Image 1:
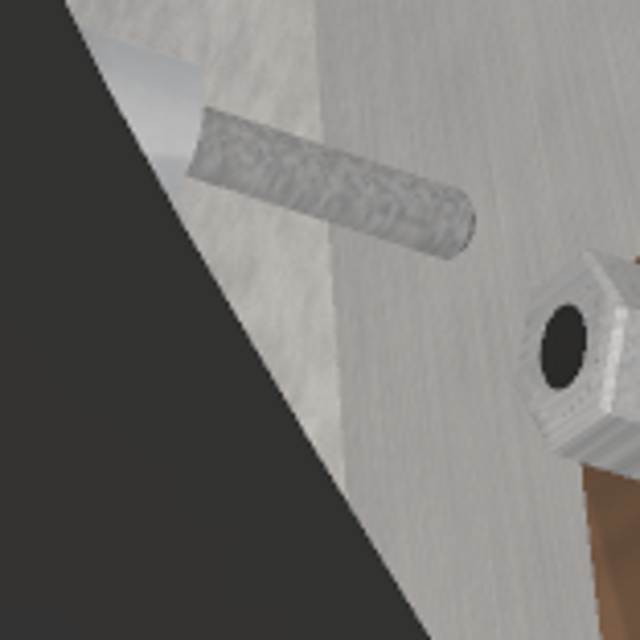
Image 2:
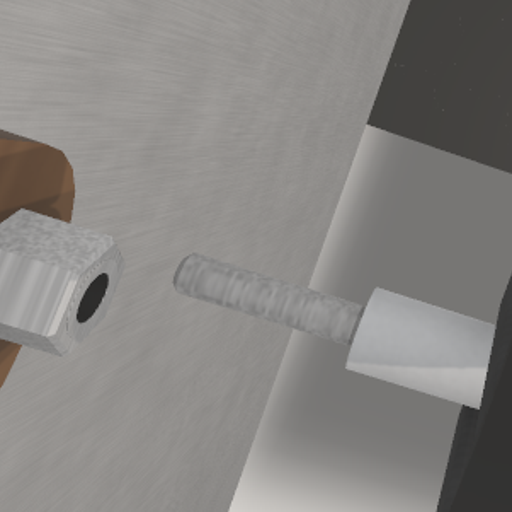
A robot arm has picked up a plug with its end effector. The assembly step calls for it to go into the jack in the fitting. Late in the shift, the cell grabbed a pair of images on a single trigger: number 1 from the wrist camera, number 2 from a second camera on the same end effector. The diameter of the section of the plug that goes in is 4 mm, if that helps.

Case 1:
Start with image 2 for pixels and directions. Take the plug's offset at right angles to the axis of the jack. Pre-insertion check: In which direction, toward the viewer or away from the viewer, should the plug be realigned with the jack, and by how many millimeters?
Toward the viewer, 6 mm

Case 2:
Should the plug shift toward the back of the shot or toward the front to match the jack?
Toward the front

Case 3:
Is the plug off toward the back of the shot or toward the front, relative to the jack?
Toward the back

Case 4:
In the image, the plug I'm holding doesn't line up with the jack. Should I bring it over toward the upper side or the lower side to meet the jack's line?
lower

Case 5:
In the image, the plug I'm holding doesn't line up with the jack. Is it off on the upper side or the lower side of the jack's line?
upper

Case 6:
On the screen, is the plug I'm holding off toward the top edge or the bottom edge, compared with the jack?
top
